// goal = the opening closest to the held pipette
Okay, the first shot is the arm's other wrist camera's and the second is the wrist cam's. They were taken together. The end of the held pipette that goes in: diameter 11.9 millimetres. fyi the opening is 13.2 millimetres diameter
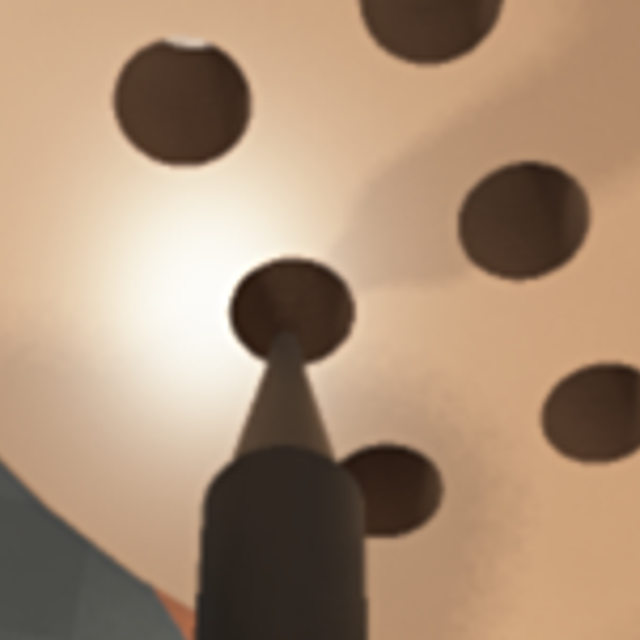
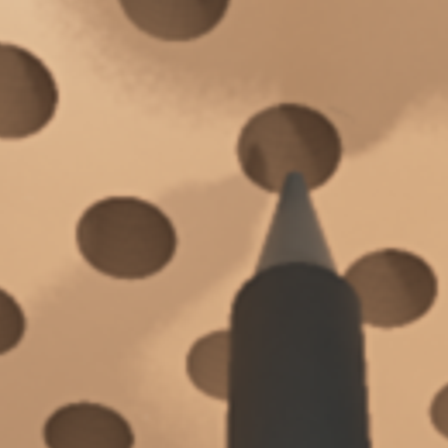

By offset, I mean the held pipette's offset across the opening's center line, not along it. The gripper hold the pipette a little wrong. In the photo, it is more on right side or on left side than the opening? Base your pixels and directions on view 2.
Right side
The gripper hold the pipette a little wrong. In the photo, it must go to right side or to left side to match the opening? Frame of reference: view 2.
Left side
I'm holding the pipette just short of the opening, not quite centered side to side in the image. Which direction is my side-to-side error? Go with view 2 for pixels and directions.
Rightward.
